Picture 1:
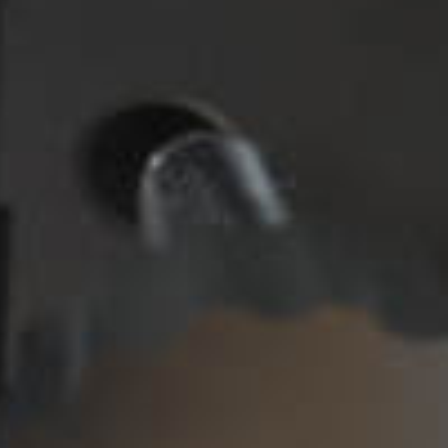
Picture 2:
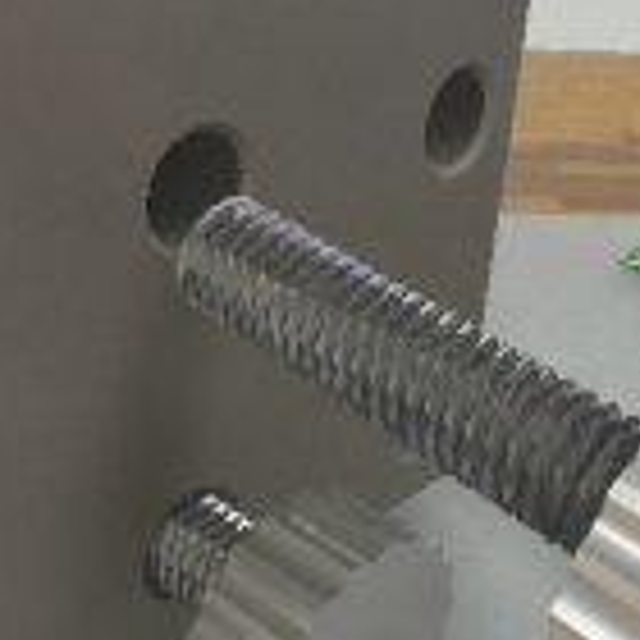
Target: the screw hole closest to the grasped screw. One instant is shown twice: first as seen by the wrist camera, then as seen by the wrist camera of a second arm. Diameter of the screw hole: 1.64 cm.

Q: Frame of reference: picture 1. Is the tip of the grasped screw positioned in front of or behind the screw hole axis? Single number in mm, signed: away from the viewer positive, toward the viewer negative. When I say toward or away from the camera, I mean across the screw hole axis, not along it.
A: 0.0

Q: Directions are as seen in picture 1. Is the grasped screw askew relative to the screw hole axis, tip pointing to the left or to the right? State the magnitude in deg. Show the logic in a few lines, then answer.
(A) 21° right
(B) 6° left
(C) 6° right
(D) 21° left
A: Tip at (215, 193)
50 mm back along its center line: (255, 381)
If it were straight, that would be at (181, 370)
The difference has a component of 73.5 px to the right
At about 13.31 px/mm, that's 73.5 / 13.31 = 5.5 mm
Its rear end leans asin(5.5 / 50) = 6° that way, so its tip points to the left
Answer: B

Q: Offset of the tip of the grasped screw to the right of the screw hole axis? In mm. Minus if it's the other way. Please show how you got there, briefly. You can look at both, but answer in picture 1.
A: Tip at (215, 193), screw hole at (160, 169)
Gap along the axis ≈ 4.3 mm
Pushed straight in, it lands at (217, 183)
Its miss has a component of 59.0 px to the right
Scale that way ≈ 9.35 px/mm
Offset = 59.0 / 9.35 = 6.3 mm
Answer: 6.3
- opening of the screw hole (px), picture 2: (202, 194)
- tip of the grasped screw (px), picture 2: (220, 249)
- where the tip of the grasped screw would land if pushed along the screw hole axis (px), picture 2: (198, 239)
